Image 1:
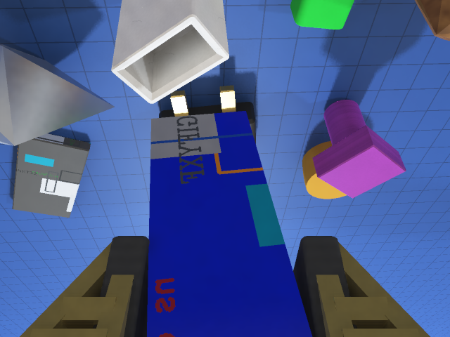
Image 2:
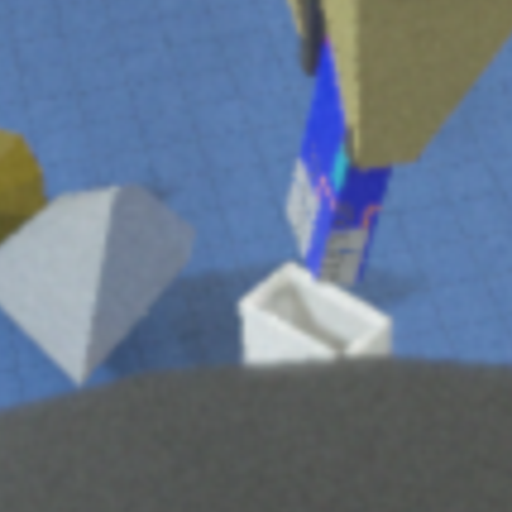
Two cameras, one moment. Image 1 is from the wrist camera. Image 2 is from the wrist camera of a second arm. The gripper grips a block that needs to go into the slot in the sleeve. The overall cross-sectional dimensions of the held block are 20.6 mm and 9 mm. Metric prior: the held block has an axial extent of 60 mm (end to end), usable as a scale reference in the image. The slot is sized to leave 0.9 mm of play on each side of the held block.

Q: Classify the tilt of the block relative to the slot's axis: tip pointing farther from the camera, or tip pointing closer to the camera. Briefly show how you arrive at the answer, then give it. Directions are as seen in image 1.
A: If it were straight, the block would be seen about 47° from end-on
It's seen about 36° from end-on
Its tail end leans 47 - 36 = 11° closer to the camera, so its tip points farther from the camera
Answer: Farther
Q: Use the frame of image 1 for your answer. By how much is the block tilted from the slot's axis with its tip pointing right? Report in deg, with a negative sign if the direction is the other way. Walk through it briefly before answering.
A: Tip at [200, 130]
30 mm back along its center line: [213, 233]
If it were straight, that would be at [205, 252]
The difference has a component of 7.3 px right
At about 5.68 px/mm, that's 7.3 / 5.68 = 1.3 mm
Its tail end leans asin(1.3 / 30) = 2° that way, so its tip points left
Answer: -2
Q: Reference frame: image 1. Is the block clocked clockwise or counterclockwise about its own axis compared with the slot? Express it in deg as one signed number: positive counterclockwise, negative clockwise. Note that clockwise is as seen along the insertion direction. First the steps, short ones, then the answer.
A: Across its tip, its midline runs from [153, 134] to [245, 126]
Matched to the slot, that would run from [165, 154] to [237, 105]
So it's rolled about 34° clockwise
Answer: -34
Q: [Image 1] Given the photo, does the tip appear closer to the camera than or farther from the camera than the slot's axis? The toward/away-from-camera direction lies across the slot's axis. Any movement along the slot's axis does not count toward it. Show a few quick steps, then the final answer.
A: Image 1: tip at [200, 130], slot at [170, 64]
Image 2: tip at [322, 247], slot at [315, 311]
Let g be the gap along the axis, d the offset away from image 1's camera, and s the offset to the right in image 1
s ≈ 7.0 mm
In image 1 it looks 14.1 mm out along the axis: 0.62 g + 0.78 d - 0.04 s = 14.1
In image 2 it looks 12.1 mm out along the axis: 0.71 g - 0.12 d - 0.7 s = 12.1
Solving: g = 23.9 mm, d = -0.5 mm
Answer: Closer
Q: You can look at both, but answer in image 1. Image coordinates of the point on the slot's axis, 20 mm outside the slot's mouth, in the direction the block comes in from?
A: [168, 119]
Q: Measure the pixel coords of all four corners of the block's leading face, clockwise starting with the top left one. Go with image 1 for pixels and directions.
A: [151, 117], [245, 110], [245, 142], [156, 150]
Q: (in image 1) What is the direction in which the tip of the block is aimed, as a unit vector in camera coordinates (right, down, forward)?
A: [-0.12, -0.65, 0.75]
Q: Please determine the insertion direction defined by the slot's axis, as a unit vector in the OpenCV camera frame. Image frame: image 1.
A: [-0.07, -0.80, 0.60]
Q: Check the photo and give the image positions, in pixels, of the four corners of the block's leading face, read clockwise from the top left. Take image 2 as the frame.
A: [286, 211], [330, 209], [359, 284], [314, 287]
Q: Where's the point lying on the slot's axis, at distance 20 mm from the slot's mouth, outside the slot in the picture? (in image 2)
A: [312, 238]
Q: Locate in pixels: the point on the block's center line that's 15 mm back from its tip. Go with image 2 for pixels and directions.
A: [337, 188]
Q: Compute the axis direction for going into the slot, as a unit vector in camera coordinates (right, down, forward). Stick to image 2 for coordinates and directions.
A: [0.01, 0.67, 0.74]
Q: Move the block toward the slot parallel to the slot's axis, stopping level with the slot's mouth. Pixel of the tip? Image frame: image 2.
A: [325, 334]
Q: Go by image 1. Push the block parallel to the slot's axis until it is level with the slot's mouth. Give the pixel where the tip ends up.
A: [197, 62]
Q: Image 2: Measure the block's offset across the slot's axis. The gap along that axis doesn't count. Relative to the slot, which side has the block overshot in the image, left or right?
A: Right
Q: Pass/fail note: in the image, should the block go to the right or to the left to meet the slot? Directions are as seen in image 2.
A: To the left
